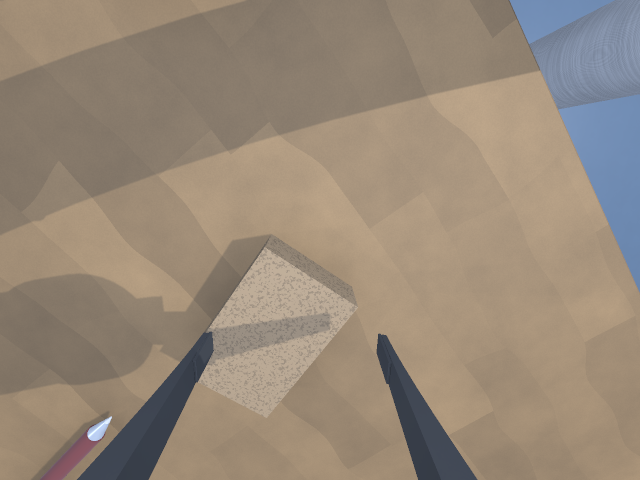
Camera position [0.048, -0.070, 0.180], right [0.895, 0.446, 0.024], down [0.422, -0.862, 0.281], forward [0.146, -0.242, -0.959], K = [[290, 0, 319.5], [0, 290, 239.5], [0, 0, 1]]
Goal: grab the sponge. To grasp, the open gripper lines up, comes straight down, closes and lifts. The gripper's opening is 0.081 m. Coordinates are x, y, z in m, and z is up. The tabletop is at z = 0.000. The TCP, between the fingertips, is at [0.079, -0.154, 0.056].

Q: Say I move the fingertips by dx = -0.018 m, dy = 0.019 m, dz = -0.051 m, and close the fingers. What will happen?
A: It slips out as the fingers close.

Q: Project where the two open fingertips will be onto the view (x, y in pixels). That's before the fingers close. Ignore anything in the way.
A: [223, 256] and [350, 259]

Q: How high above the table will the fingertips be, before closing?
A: 0.005 m
